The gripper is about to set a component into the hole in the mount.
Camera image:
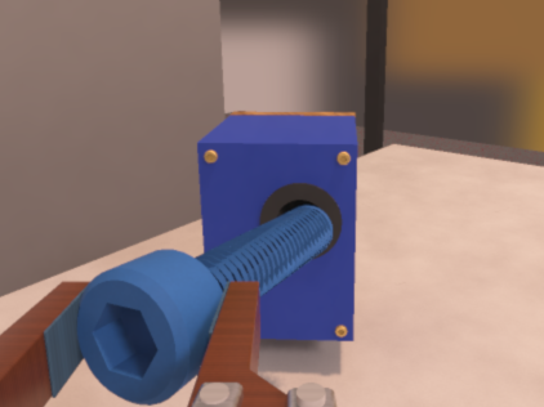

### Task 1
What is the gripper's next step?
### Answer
Tilt the component's tail end 21 deg to the right and 4 deg away from the viewer, pivoting on its tip. Move the component 0.44 cm to the left and 0.14 cm away from the viewer. Then guide it straight in.
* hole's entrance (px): (300, 223)
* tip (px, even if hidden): (310, 229)
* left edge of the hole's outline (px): (276, 218)
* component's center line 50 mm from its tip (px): (246, 267)
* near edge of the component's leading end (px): (315, 207)
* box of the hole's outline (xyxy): [276, 199, 325, 245]
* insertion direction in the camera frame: [0.05, -0.26, 0.96]
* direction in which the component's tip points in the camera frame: [0.38, -0.11, 0.92]
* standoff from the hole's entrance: 0.76 cm
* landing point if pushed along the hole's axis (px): (311, 222)
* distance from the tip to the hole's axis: 0.46 cm
